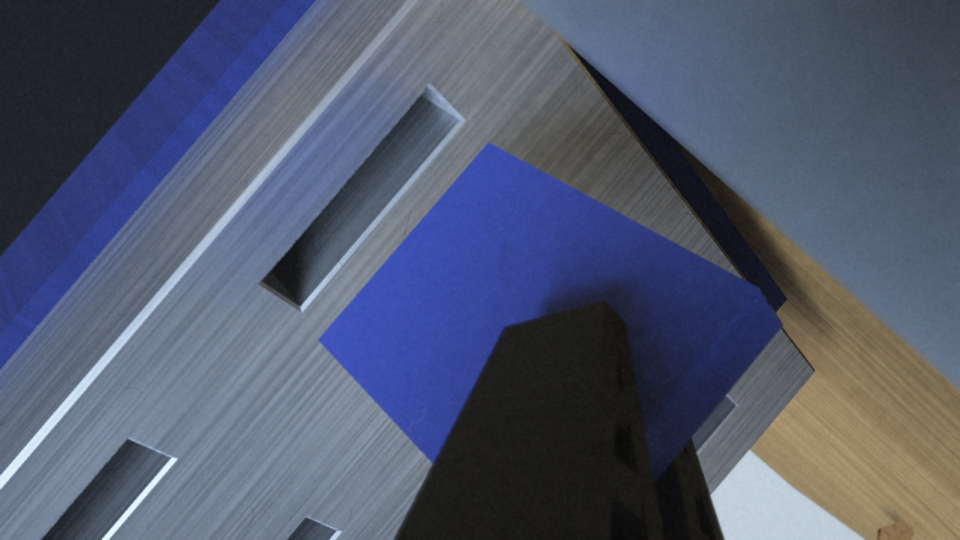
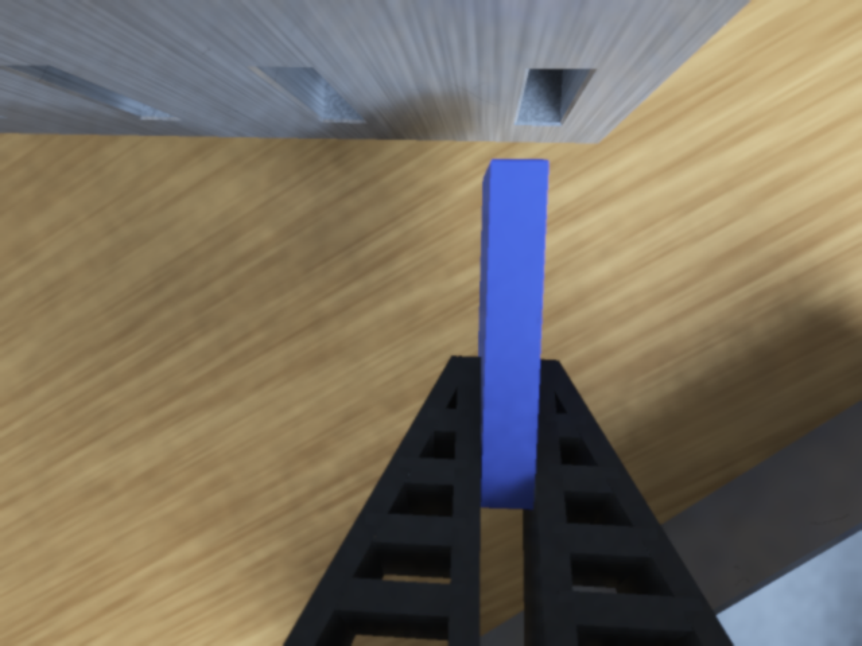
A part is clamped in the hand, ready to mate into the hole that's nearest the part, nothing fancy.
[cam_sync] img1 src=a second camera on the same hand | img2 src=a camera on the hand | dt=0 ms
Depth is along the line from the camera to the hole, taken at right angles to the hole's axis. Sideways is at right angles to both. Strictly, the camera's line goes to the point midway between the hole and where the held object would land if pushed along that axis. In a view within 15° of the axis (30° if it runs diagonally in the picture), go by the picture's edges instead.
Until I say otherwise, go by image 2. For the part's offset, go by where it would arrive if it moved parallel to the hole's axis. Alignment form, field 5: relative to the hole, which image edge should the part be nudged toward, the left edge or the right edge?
Right edge
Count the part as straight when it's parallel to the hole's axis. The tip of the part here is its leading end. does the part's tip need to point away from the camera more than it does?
yes
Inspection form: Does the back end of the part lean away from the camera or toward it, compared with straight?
The back end leans 2.6° away from the camera.
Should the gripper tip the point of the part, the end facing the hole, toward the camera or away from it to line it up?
Away from it
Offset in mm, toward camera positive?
0.8 mm
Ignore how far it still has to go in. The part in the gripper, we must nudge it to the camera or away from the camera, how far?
Away from the camera, 0.8 mm.
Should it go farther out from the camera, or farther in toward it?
Farther out from the camera, 0.8 mm.
